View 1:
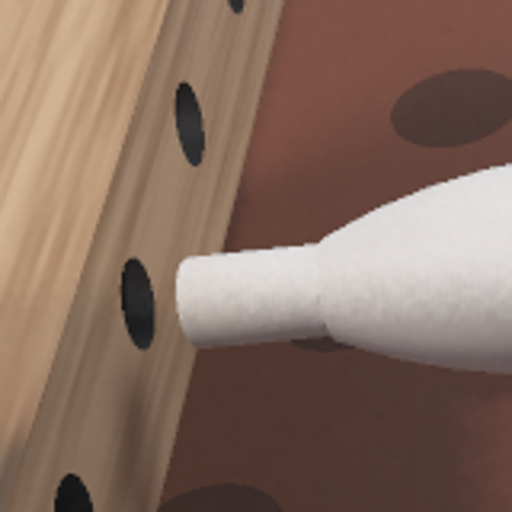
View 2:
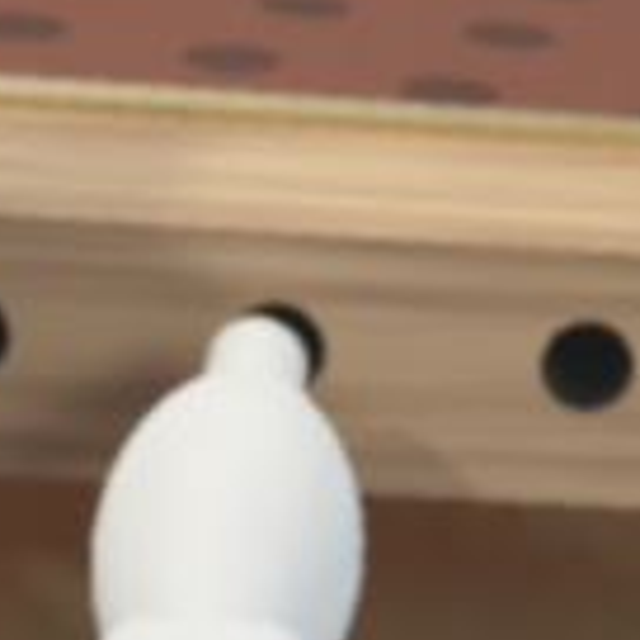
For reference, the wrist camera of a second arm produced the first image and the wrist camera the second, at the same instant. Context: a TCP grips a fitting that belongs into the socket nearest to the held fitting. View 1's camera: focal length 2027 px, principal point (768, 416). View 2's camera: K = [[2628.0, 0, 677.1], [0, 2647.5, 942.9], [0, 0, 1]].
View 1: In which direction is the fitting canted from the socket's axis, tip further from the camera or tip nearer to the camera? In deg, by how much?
0°
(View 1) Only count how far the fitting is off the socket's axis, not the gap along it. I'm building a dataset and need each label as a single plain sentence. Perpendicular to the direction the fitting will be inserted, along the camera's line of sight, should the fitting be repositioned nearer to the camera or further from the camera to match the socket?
It should be repositioned further from the camera.
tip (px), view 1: (191, 303)
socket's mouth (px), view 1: (138, 304)
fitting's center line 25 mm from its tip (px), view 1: (463, 275)
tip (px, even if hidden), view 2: (257, 364)
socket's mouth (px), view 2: (277, 349)
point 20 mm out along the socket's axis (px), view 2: (264, 440)
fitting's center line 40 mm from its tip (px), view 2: (226, 571)
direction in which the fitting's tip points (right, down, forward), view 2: [-0.08, -0.56, 0.83]
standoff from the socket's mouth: 5.4 mm
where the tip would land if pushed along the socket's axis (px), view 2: (260, 341)
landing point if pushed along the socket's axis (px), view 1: (133, 309)
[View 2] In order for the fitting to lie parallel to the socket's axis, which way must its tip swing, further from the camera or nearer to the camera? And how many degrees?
0°
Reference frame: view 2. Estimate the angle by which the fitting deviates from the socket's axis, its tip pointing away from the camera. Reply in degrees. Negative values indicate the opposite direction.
0
